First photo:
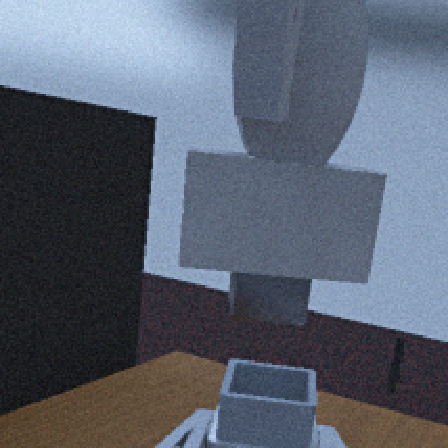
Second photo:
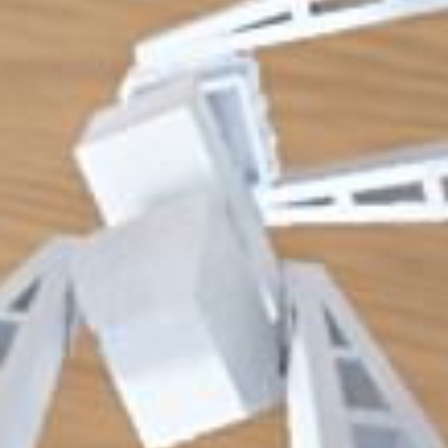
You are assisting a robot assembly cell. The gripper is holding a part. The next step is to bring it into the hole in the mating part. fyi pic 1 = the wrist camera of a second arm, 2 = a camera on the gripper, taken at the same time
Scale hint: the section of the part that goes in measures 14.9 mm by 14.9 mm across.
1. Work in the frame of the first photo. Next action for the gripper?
Roll the part 9.5 degrees clockwise, as seen from its rear end. Move the part 3 mm right. Then push it straight in.
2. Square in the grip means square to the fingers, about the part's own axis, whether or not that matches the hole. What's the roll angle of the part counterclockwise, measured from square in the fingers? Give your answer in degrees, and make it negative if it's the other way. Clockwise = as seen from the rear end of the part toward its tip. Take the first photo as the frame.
+29.3
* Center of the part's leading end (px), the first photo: [265, 311]
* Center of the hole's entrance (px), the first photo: [270, 381]
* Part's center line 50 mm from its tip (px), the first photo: [297, 57]
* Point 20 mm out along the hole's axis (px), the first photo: [282, 294]
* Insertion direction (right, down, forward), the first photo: [-0.12, 0.93, 0.36]
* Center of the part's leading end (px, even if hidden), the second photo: [200, 192]
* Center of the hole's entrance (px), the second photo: [198, 147]
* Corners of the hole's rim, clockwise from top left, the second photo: [135, 109], [237, 85], [261, 184], [160, 207]
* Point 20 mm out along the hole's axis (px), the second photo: [195, 180]
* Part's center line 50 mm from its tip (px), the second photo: [181, 316]
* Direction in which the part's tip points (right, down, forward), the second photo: [0.05, -0.23, 0.97]
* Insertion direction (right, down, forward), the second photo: [0.03, -0.23, 0.97]
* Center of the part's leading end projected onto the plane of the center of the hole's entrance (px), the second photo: [202, 165]
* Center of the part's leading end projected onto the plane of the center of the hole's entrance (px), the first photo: [256, 379]
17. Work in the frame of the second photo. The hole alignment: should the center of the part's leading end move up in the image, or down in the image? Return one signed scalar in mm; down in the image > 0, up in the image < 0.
-3
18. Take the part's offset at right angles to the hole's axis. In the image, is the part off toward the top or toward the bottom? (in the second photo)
Bottom
